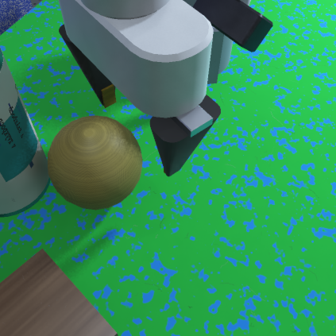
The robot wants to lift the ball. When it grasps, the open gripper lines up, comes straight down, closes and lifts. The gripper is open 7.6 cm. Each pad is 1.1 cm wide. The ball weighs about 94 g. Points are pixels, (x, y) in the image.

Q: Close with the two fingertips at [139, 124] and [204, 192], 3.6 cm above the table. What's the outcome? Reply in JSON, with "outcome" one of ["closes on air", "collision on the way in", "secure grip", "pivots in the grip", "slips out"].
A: {"outcome": "closes on air"}
